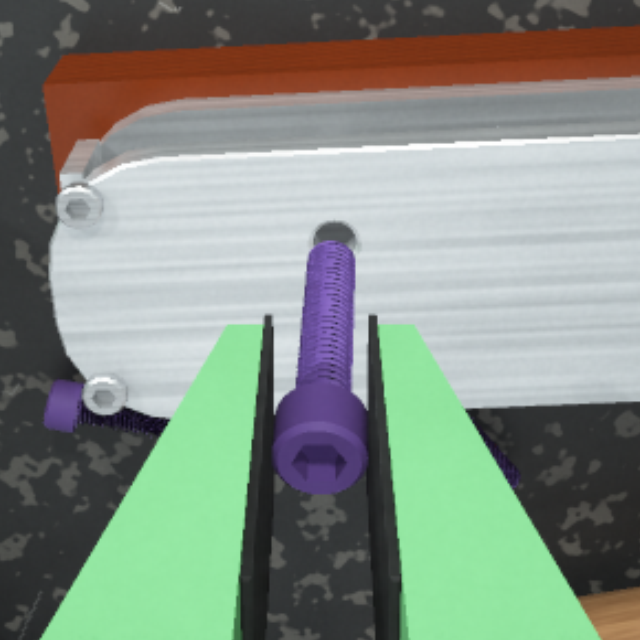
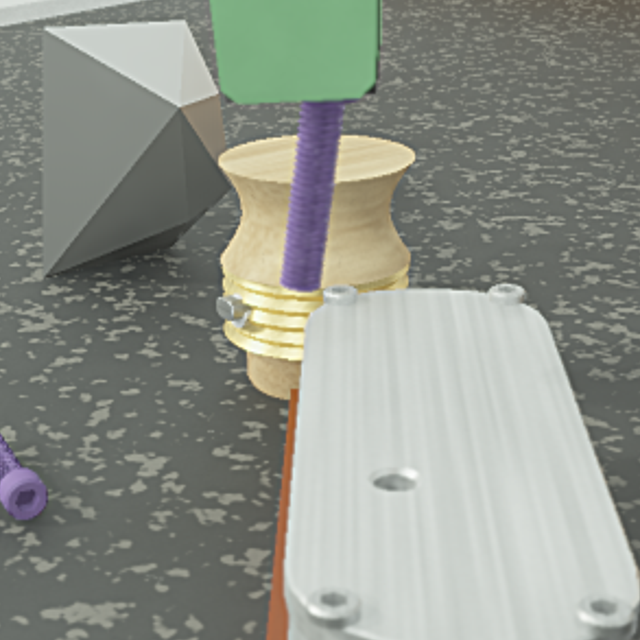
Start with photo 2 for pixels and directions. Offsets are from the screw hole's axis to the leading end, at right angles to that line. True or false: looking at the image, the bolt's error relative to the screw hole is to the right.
False
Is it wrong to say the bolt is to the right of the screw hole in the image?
Yes
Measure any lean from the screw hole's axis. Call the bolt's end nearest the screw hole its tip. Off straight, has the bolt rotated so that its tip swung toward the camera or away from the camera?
Away from the camera
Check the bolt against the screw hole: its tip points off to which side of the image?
Left
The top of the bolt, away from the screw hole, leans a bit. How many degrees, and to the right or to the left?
7° to the right
